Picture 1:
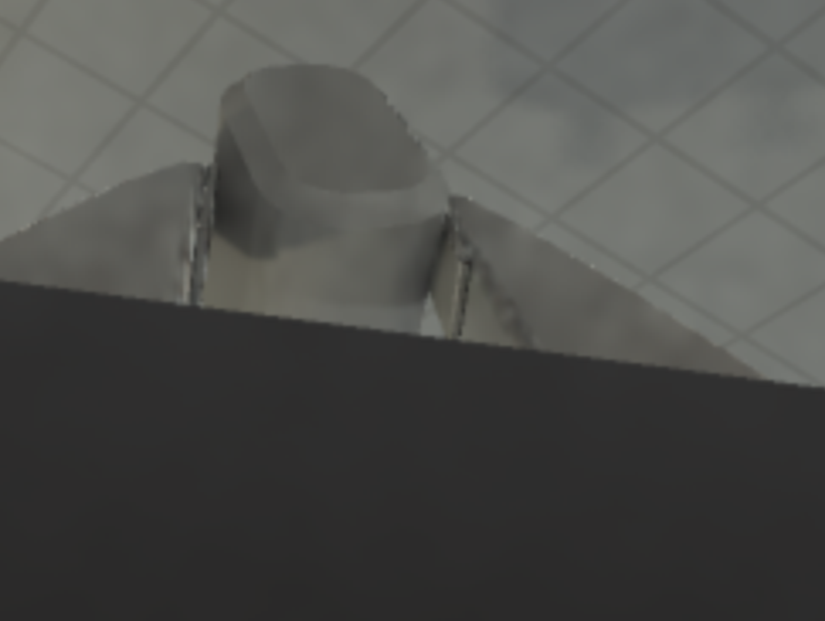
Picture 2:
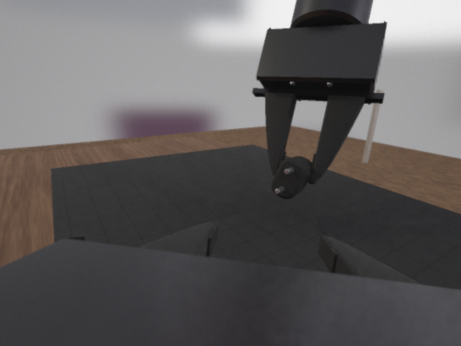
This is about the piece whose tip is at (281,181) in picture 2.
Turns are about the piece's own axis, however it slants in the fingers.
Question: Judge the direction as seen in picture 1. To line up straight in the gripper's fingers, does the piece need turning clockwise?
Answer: yes
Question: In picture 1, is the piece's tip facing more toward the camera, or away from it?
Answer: away
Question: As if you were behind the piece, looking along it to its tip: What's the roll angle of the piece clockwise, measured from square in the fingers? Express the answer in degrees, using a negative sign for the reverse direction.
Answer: -18
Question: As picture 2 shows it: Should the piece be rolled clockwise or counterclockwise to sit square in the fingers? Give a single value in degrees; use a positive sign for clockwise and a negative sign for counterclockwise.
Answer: -18
